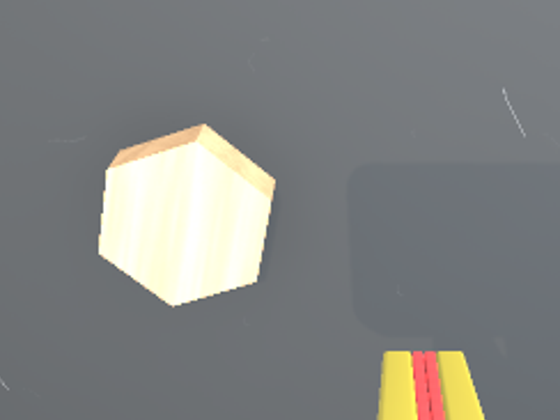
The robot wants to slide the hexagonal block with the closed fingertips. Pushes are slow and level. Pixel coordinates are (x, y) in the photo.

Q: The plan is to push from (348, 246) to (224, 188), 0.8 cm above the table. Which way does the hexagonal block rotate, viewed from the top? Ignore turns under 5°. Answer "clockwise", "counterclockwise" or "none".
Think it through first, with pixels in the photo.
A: In the photo, it goes mostly left.
The center of mass is at (187, 216).
The push's line passes above the center of mass.
Pushing left, above the center of mass, turns it counterclockwise.
Answer: counterclockwise
